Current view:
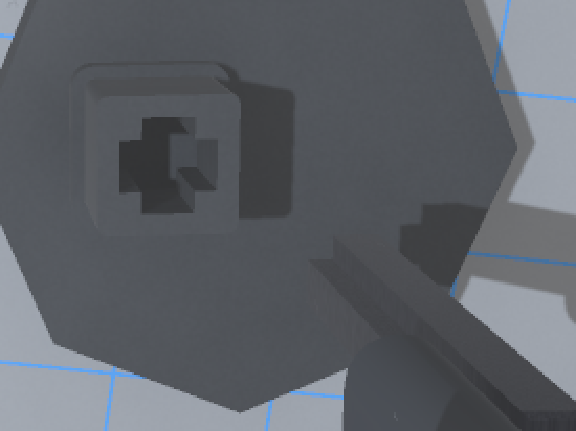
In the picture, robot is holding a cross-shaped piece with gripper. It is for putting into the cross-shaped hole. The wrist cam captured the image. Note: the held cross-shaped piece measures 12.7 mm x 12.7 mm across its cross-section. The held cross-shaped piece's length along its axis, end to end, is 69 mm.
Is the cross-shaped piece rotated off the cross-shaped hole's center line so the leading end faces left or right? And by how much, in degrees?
0 degrees
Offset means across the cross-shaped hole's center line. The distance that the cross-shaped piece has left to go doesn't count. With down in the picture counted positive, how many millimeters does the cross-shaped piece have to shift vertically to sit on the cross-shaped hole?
-12 mm
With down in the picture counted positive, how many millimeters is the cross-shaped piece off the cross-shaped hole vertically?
12 mm
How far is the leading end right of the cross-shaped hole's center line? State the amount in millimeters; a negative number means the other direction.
22
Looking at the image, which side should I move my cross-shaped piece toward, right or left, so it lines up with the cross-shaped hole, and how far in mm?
Left, 22 mm
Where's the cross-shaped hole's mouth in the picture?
[168, 166]
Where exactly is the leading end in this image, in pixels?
[352, 278]
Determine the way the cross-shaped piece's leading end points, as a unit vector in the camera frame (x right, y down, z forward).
[-0.02, -0.22, 0.97]
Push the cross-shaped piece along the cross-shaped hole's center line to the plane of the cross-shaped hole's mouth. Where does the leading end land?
[316, 243]
